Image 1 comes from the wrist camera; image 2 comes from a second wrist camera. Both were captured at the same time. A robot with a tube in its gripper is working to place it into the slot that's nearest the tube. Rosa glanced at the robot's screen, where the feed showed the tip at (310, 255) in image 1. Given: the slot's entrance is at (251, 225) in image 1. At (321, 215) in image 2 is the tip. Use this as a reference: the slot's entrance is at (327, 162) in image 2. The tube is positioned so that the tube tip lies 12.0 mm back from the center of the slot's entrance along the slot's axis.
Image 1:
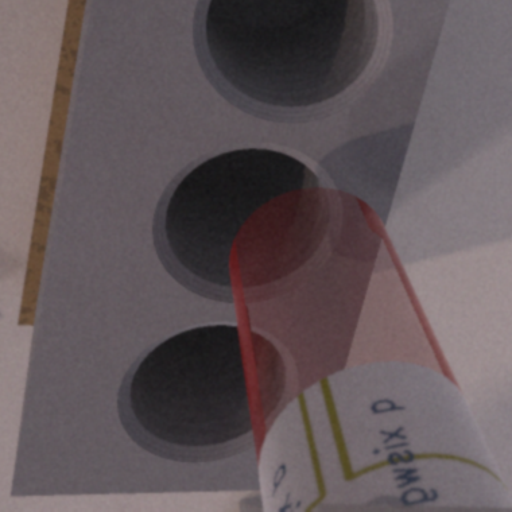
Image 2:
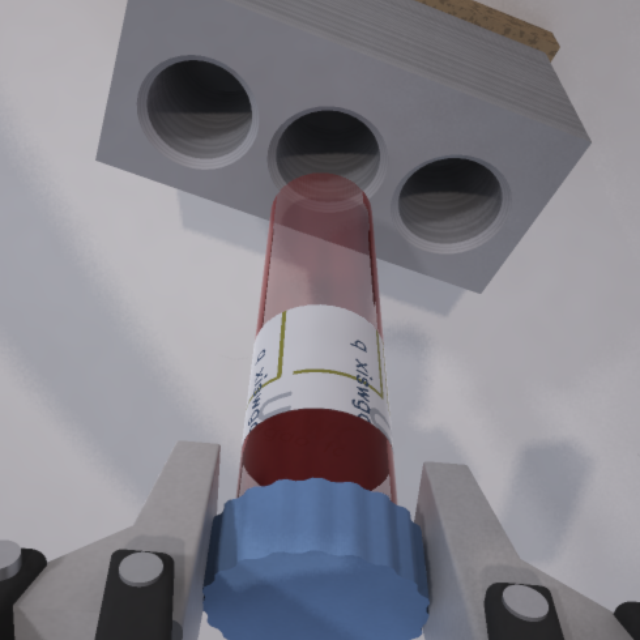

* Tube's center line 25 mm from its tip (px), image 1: (337, 343)
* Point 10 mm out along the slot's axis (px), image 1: (258, 256)
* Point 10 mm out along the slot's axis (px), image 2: (325, 183)
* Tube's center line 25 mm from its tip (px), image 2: (320, 279)
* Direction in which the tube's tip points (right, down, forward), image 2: [0.06, -0.62, 0.78]
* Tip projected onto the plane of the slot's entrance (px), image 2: (323, 188)
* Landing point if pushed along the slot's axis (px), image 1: (299, 219)
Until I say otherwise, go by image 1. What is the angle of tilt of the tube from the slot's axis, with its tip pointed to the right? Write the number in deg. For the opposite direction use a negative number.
+0.5
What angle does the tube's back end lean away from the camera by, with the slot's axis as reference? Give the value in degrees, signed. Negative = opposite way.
-2.5
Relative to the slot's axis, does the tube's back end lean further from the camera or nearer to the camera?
Nearer
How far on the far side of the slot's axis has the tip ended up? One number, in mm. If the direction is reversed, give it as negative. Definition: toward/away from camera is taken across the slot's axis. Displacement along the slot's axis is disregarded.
+1.3
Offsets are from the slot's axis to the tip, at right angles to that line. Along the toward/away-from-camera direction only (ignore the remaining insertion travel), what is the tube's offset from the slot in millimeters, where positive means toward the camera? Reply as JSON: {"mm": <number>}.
{"mm": -1.3}
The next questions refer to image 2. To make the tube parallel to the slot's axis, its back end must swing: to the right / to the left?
Left
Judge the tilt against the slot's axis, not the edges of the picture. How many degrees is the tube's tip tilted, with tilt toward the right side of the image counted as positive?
-2.4°
